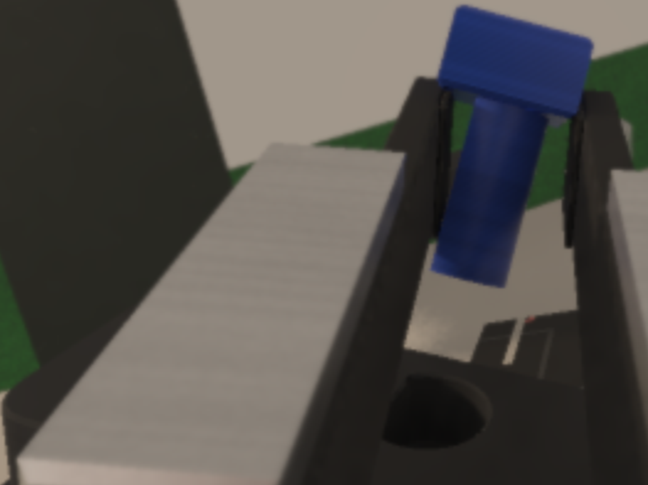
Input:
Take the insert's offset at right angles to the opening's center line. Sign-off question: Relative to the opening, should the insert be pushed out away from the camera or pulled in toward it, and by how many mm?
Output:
In toward the camera, 21.7 mm
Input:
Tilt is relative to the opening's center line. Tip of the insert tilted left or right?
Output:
Left
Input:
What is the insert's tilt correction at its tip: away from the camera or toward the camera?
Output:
The tip needs 22° away from the camera.
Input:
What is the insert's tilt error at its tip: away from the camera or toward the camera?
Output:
The tip is off by 22° toward the camera.
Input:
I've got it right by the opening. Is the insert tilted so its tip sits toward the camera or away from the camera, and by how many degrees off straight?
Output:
Tip toward the camera, 22°
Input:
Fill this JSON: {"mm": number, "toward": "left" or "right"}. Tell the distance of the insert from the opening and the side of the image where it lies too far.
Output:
{"mm": 4.2, "toward": "right"}
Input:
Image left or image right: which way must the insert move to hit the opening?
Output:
Image left
